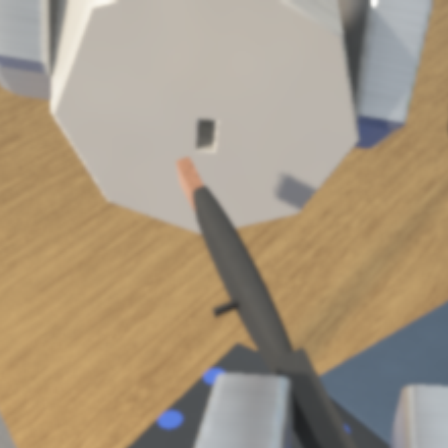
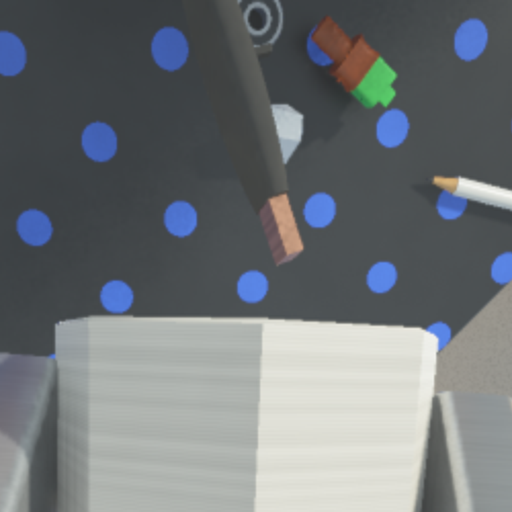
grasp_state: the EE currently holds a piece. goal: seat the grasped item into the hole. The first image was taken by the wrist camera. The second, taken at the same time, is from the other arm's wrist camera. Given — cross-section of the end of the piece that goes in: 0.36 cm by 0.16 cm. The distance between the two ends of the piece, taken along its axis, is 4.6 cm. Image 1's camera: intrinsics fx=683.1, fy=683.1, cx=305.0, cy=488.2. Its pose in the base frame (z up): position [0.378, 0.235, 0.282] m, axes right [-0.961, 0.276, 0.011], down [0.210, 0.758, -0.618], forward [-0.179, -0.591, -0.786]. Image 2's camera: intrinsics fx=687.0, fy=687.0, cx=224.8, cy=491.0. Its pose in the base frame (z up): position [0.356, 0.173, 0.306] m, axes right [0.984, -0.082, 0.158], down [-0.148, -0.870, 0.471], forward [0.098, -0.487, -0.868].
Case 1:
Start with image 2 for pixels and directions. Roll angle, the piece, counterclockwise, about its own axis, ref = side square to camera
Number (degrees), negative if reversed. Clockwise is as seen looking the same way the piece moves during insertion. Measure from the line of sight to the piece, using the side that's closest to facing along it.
20
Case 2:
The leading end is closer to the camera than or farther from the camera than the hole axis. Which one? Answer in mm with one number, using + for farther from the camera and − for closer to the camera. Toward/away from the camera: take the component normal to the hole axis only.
-0.6
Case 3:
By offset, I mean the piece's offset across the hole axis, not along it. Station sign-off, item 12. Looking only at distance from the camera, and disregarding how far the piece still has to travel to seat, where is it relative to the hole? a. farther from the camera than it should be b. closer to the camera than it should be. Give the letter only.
b
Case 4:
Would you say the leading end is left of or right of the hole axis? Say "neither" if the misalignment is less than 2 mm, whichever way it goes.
Right
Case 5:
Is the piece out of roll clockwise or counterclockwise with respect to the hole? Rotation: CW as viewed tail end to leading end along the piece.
Counterclockwise
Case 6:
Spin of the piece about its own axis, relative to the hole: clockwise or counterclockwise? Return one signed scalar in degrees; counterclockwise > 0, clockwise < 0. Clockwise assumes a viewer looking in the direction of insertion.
11
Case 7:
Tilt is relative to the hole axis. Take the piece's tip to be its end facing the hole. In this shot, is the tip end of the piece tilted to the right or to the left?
It's tilted to the right.
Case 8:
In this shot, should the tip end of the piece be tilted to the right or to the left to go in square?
It should be tilted to the left.
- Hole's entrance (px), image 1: (206, 136)
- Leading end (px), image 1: (184, 169)
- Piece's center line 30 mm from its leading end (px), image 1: (305, 405)
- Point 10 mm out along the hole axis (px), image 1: (211, 204)
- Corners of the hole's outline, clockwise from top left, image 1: (198, 119), (217, 121), (214, 151), (196, 150)
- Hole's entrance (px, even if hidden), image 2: (254, 329)
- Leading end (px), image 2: (289, 257)
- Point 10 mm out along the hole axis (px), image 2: (258, 213)
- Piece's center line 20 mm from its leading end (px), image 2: (214, 25)
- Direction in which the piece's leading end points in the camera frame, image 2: [0.33, 0.93, 0.14]
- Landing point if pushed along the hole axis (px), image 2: (285, 330)
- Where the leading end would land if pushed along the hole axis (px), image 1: (181, 127)
